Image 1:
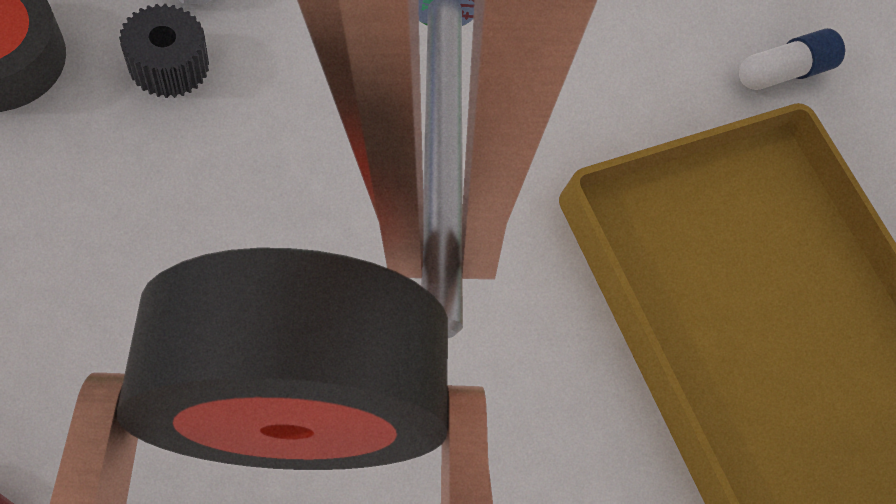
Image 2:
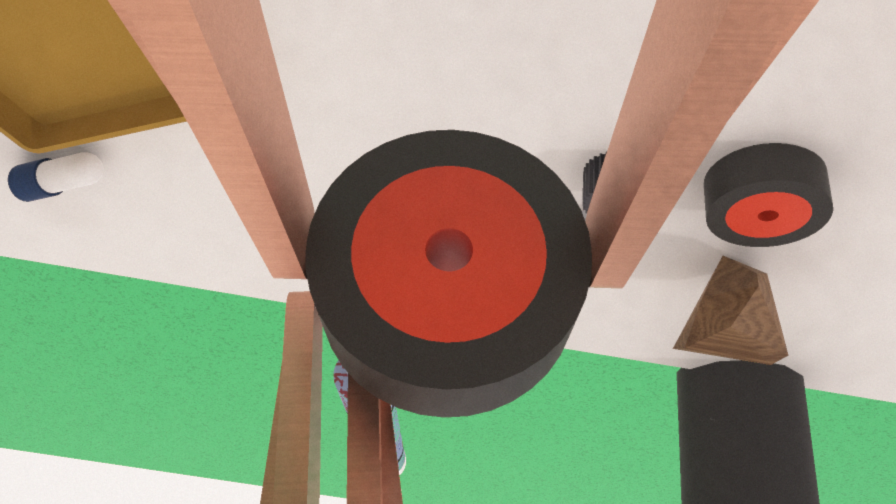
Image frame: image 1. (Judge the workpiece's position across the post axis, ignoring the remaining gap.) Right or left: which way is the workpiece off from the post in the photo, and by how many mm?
Left, 20 mm
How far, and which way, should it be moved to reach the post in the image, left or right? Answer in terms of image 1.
20 mm right
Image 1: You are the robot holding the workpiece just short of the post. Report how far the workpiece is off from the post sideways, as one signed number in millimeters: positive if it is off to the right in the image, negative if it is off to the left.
-20 mm
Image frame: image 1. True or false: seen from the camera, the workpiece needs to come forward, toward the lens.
False
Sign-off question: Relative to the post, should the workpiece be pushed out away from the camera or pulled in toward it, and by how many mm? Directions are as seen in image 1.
Out away from the camera, 6 mm
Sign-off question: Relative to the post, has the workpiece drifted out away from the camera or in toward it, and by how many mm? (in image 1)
In toward the camera, 6 mm
